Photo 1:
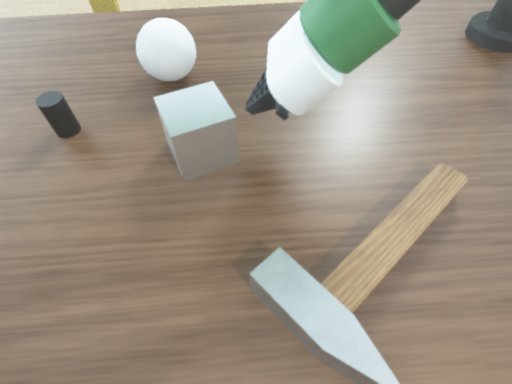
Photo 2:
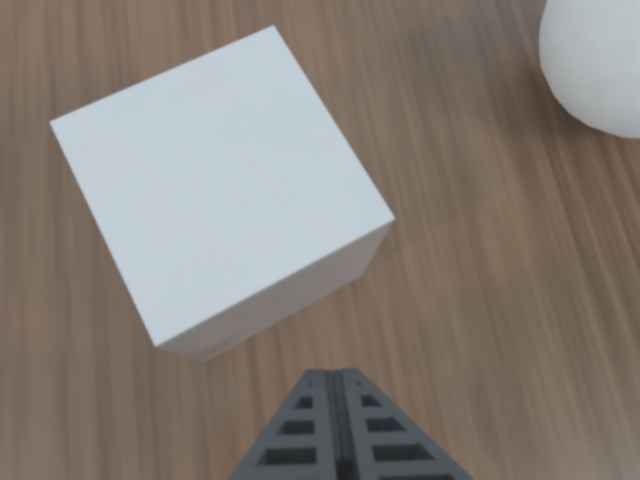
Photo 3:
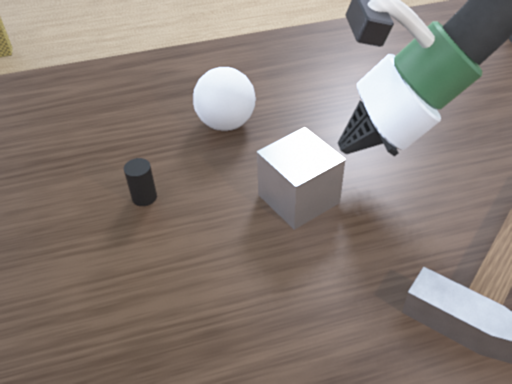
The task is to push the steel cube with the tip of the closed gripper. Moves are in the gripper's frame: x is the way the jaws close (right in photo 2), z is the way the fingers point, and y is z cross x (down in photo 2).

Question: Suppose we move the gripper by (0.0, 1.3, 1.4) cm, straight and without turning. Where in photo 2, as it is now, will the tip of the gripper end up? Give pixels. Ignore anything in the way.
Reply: (327, 384)

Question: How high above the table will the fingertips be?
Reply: 2.1 cm

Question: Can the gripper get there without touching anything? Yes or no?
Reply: Yes

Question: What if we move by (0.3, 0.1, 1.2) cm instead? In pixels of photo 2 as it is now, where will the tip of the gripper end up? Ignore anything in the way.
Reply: (337, 355)

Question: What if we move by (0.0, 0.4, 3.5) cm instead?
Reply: (323, 316)

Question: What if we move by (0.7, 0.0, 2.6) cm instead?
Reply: (349, 324)

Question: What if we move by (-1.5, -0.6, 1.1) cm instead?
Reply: (271, 340)

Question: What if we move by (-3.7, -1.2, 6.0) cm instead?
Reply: (213, 240)
